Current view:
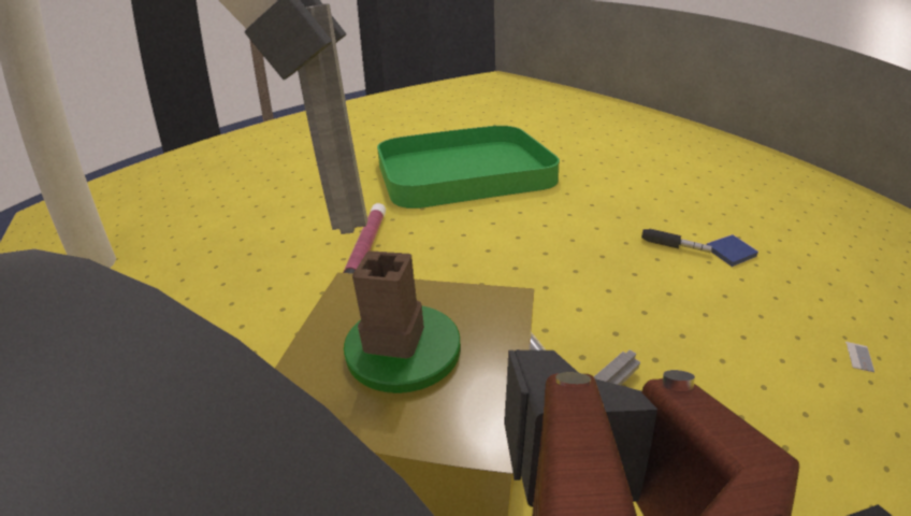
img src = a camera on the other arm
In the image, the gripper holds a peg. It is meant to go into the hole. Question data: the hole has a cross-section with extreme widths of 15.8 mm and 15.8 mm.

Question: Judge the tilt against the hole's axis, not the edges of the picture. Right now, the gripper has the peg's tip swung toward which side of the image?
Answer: Right
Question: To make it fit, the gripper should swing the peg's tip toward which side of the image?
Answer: Left
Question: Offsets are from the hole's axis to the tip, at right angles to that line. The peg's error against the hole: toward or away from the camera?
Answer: Away
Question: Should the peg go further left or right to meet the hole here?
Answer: right
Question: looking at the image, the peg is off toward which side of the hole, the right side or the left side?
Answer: the left side
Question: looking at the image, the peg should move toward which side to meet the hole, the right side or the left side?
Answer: the right side
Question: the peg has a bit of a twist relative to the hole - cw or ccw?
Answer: ccw
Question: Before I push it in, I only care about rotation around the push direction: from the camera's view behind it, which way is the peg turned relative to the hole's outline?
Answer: Counterclockwise
